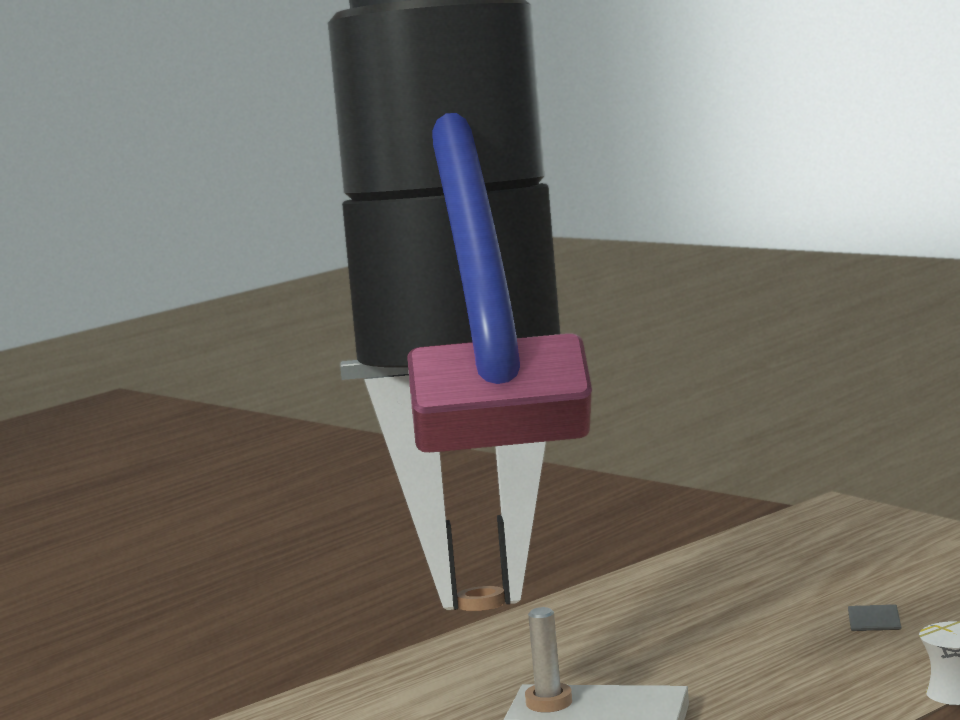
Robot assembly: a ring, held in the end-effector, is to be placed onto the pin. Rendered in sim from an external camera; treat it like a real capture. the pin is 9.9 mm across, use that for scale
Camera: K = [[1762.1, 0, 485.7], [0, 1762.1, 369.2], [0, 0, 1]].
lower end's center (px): [481, 604]
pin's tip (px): [540, 611]
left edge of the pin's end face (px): [530, 612]
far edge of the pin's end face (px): [540, 607]
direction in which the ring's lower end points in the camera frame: [0.10, 0.99, 0.13]
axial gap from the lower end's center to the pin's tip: 5.7 mm
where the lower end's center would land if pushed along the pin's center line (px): [482, 618]
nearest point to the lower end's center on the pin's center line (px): [539, 596]
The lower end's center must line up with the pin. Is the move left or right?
right
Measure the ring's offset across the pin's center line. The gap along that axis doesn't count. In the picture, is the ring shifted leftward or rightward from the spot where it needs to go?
It's shifted leftward.
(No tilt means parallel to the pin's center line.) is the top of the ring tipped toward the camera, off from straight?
no
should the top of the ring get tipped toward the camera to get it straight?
yes
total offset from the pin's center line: 22.3 mm
